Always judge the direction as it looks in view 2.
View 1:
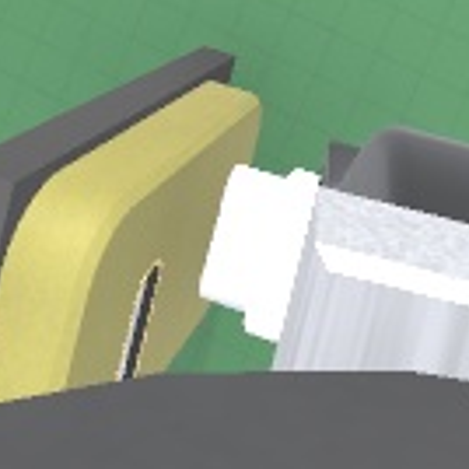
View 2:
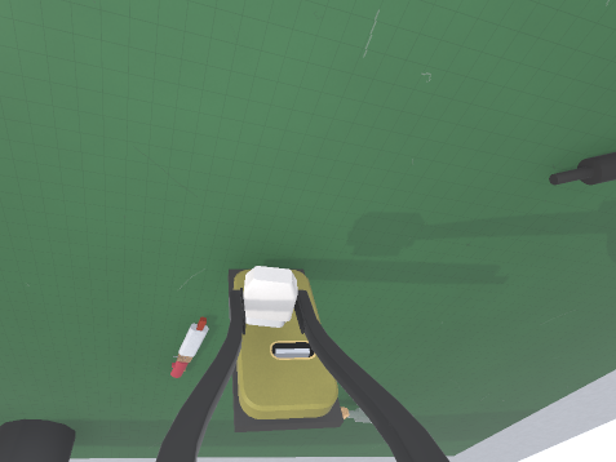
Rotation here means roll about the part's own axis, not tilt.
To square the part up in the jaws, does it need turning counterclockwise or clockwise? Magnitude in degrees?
8 degrees counterclockwise

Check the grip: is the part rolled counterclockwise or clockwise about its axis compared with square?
clockwise
